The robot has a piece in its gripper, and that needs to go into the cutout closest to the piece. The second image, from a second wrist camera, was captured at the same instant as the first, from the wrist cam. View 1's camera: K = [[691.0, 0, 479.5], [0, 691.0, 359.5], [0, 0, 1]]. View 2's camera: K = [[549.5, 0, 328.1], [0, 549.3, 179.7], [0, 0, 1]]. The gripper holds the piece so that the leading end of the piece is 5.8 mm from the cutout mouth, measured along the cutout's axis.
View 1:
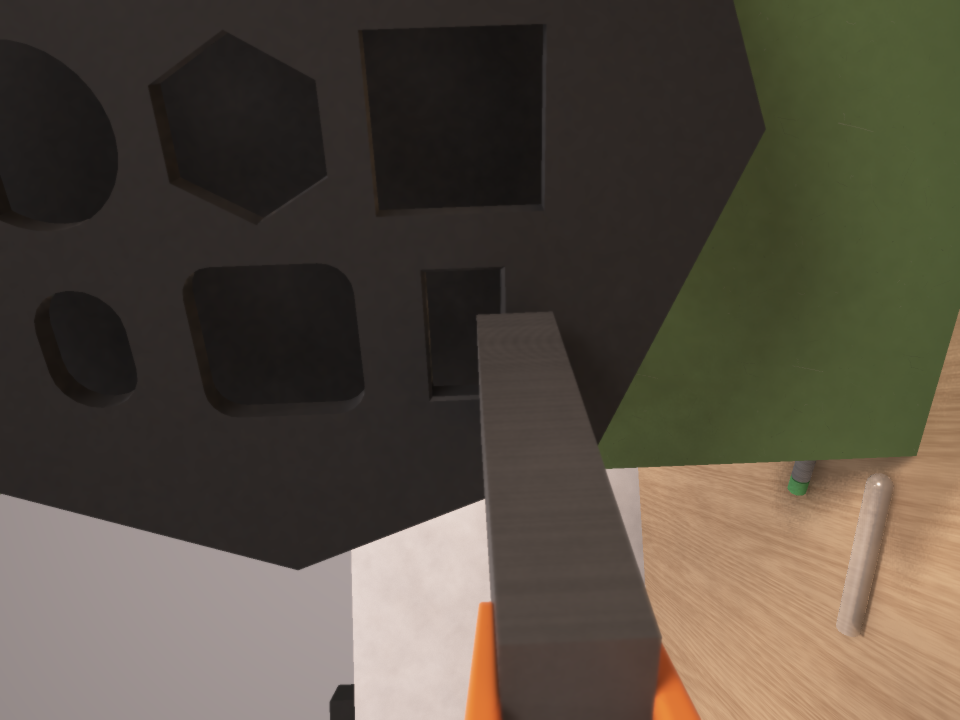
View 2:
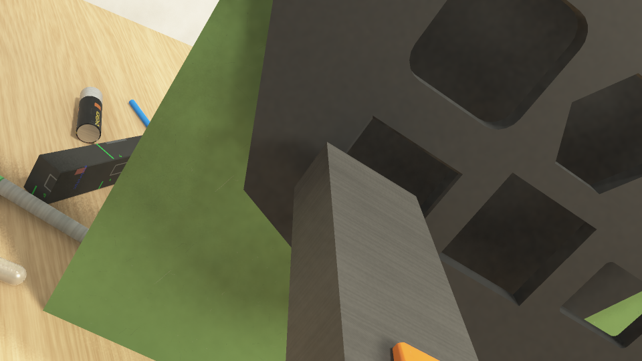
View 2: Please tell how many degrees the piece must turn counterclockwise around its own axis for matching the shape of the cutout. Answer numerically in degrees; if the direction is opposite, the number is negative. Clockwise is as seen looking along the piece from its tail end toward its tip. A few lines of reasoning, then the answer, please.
Across its tip, its midline runs from (310, 165) to (398, 217)
Matched to the cutout, that would run from (310, 164) to (398, 217)
So it's rolled about 0°
=> 0
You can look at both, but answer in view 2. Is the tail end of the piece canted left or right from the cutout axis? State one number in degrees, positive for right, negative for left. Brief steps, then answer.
Tip at (355, 191)
50 mm back along its center line: (369, 274)
If it were straight, that would be at (369, 274)
The difference has a component of 0.3 px right
At about 3.61 px/mm, that's 0.3 / 3.61 = 0.1 mm
Its tail end leans asin(0.1 / 50) = 0° that way
=> 0
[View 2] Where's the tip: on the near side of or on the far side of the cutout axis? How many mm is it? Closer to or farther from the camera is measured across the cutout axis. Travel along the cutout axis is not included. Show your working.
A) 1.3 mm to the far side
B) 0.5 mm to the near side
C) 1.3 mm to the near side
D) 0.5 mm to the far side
View 2: tip at (355, 191), cutout at (399, 170)
View 1: tip at (515, 376), cutout at (465, 337)
Let g be the gap along the axis, d the offset away from view 2's camera, and s the offset to the right in view 2
s ≈ -17.2 mm
In view 2 it looks 2.2 mm out along the axis: 0.45 g + 0.89 d + 0.09 s = 2.2
In view 1 it looks 11.6 mm out along the axis: 0.4 g - 0.7 d - 0.59 s = 11.6
Solving: g = 5.8 mm, d = 1.3 mm
=> A
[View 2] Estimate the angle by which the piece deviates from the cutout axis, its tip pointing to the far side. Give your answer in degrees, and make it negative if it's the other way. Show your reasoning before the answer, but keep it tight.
Tip at (355, 191)
50 mm back along its center line: (369, 274)
If it were straight, that would be at (369, 274)
The difference has a component of 0.3 px to the far side
At about 2.97 px/mm, that's 0.3 / 2.97 = 0.1 mm
Its tail end leans asin(0.1 / 50) = 0° that way
=> 0
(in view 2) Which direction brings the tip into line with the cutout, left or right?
right
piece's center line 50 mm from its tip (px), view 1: (532, 479)
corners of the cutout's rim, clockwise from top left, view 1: (424, 273), (501, 270), (503, 395), (432, 398)
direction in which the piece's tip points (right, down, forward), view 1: [-0.03, -0.43, 0.90]
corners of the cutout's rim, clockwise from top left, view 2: (373, 119), (459, 174), (423, 216), (338, 165)
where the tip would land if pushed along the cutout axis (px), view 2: (354, 184)
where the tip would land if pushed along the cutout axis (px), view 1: (513, 367)
